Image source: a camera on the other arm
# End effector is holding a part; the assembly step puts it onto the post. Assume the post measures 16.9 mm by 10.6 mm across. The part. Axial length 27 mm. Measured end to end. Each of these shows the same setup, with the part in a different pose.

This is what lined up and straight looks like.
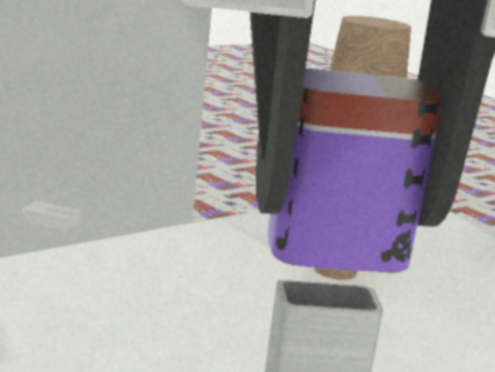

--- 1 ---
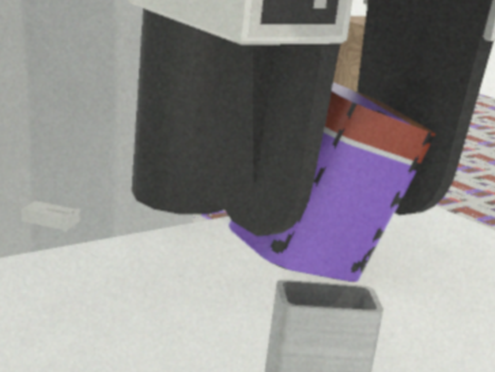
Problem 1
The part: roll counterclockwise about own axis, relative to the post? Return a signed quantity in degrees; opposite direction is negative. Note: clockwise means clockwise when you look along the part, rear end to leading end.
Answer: 30.7
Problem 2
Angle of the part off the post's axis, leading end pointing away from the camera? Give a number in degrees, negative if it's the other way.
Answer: -6.9
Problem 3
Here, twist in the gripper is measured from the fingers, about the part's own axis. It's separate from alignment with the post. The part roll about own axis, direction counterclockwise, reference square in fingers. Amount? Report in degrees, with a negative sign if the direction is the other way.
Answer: -1.0

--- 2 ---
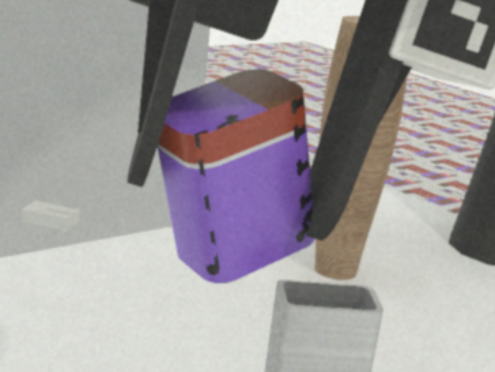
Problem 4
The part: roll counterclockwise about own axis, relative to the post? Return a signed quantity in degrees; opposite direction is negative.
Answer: 28.6
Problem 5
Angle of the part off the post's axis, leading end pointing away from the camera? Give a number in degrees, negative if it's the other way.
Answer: 12.2
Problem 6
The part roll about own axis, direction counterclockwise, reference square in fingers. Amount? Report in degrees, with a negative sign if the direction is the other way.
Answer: 33.1

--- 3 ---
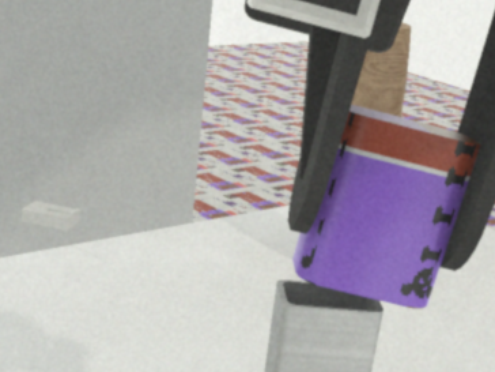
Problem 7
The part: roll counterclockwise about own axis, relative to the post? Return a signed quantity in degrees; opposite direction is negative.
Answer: -4.7
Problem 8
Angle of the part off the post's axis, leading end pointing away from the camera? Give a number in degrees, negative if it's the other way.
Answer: -8.5
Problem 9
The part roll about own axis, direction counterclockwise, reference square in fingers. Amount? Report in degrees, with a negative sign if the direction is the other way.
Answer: 0.0
